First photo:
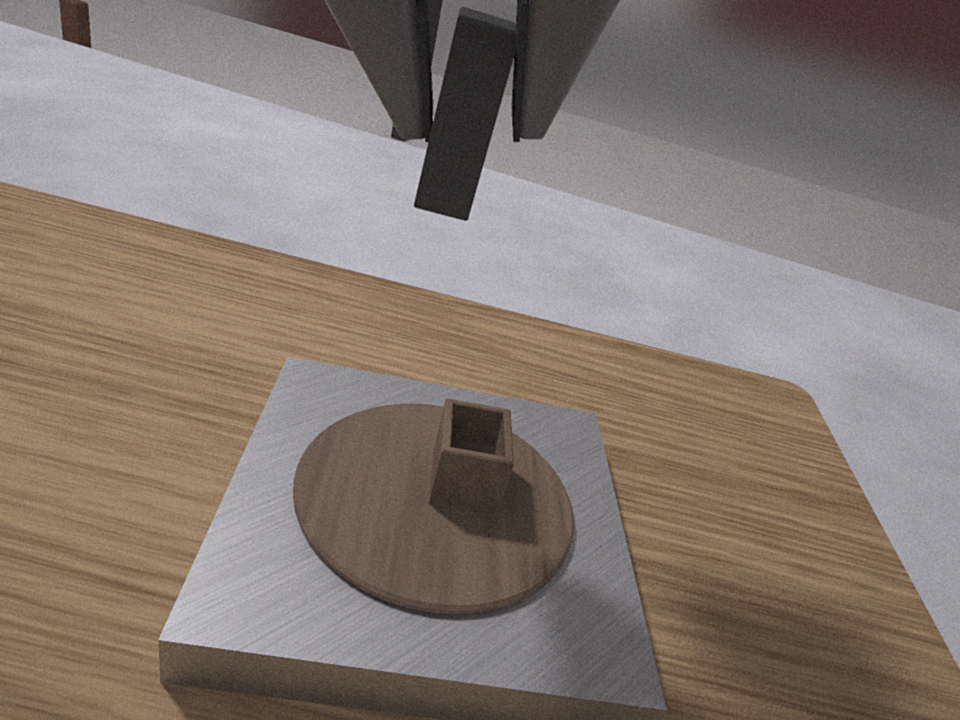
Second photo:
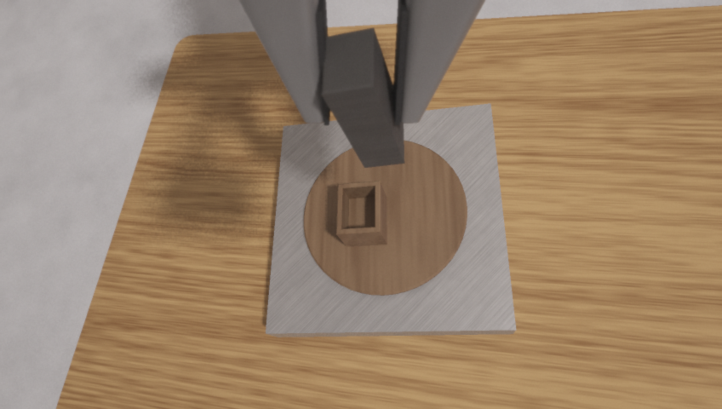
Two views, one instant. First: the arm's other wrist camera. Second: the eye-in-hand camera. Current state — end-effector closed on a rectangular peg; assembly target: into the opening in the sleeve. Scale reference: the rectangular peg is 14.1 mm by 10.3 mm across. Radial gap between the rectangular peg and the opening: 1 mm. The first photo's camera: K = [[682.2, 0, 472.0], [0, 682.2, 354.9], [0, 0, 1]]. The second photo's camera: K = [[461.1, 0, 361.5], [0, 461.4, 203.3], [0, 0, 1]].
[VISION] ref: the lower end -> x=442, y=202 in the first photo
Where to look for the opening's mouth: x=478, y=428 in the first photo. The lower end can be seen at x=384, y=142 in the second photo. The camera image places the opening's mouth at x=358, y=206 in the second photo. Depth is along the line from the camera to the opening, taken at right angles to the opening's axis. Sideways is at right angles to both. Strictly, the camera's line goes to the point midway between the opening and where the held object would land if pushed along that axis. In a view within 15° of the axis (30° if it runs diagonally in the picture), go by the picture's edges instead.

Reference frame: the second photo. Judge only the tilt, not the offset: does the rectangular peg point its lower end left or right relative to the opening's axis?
Right
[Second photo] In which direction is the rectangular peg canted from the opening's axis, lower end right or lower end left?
Right
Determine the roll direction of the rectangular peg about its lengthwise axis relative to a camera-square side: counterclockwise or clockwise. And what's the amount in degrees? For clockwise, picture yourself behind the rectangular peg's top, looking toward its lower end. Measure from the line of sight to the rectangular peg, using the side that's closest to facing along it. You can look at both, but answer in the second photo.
20 degrees clockwise
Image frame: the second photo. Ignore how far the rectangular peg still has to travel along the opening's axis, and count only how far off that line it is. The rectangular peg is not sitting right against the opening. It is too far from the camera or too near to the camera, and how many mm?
Too near to the camera, by 10 mm.
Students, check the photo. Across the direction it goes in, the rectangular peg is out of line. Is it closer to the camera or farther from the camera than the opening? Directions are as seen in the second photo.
Closer
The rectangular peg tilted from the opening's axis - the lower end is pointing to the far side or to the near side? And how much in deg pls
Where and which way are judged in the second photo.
1 degree to the near side
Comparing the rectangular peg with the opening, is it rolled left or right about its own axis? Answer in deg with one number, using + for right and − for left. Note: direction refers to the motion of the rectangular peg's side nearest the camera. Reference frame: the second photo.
0
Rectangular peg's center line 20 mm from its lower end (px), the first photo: x=469, y=96
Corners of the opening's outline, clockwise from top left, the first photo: x=453, y=402, x=503, y=412, x=505, y=455, x=450, y=446
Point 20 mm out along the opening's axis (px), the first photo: x=498, y=355
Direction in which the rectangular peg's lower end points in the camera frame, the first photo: [-0.26, 0.82, 0.51]
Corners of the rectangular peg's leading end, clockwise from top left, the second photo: x=367, y=122, x=402, y=117, x=403, y=162, x=366, y=167
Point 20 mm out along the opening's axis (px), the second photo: x=344, y=184
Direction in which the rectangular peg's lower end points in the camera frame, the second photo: [0.26, 0.37, 0.89]
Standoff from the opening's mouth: 50 mm
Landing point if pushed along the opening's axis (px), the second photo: x=407, y=210
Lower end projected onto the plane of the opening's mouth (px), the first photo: x=401, y=406
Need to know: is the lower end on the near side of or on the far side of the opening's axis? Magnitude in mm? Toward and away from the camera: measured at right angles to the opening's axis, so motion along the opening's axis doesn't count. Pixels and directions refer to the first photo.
1 mm to the far side
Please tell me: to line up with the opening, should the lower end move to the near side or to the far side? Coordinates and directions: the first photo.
Near side
